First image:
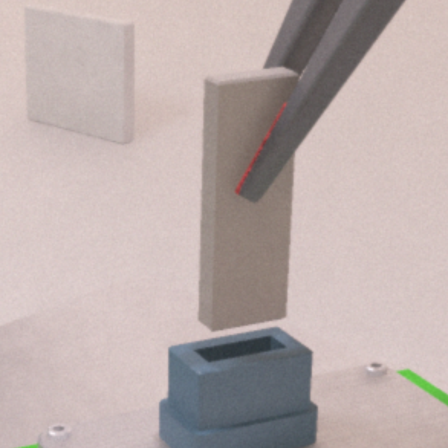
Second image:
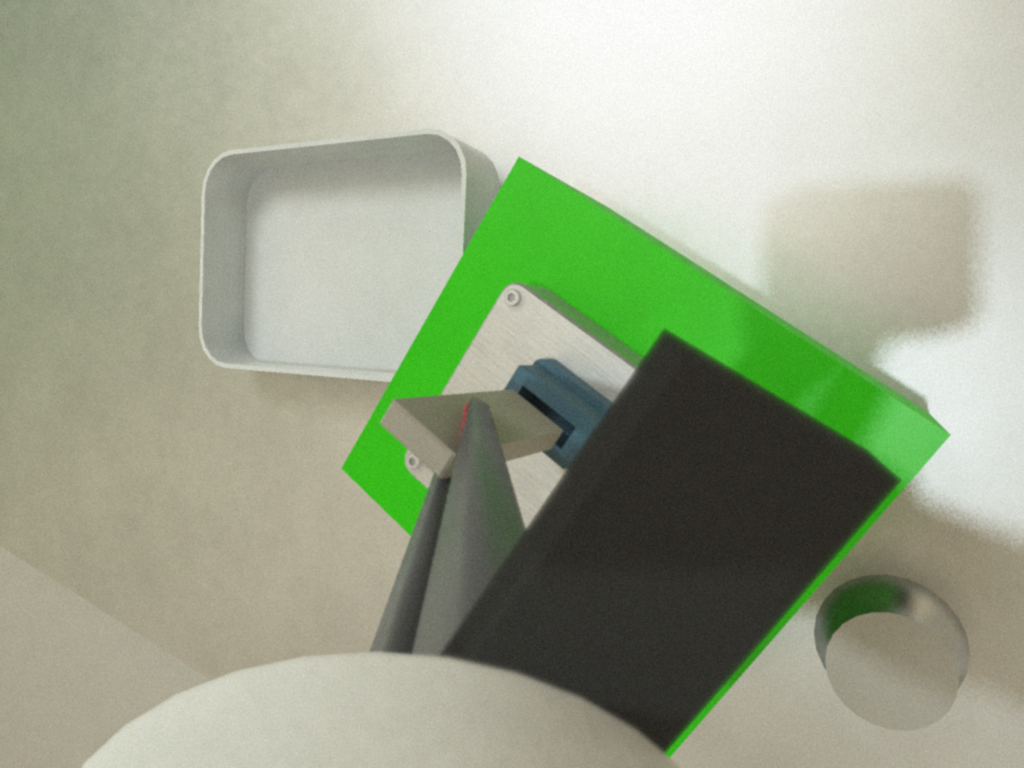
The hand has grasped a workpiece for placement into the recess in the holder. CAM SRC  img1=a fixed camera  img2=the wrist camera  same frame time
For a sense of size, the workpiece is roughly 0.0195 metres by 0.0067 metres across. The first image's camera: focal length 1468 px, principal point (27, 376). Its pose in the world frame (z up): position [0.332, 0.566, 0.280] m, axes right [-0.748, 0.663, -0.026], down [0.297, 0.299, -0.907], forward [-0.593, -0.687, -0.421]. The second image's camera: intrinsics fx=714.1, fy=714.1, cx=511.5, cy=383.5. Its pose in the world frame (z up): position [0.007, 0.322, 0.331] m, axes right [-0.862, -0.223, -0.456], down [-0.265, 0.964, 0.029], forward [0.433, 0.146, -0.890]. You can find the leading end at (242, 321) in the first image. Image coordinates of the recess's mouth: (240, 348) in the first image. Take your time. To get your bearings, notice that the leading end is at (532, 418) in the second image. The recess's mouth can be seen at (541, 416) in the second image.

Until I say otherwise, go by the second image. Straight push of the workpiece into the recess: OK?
Yes. It's lined up and straight, so guide it straight in.

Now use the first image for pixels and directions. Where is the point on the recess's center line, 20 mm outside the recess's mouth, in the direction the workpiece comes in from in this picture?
(243, 268)

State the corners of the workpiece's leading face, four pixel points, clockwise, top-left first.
(201, 323), (270, 311), (282, 319), (212, 331)

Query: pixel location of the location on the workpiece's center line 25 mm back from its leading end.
(246, 219)

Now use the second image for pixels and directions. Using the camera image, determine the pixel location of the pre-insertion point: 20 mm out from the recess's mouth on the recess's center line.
(510, 421)

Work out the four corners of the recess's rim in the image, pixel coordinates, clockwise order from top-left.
(522, 385), (575, 427), (561, 449), (509, 406)

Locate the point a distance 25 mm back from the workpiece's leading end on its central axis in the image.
(490, 426)

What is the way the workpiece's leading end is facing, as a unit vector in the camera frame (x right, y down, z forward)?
[0.46, -0.03, 0.89]

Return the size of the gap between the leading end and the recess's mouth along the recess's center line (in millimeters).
6.9 mm

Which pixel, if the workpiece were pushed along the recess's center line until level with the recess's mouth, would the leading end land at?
(542, 417)

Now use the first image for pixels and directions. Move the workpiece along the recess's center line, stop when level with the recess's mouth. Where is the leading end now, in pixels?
(241, 348)
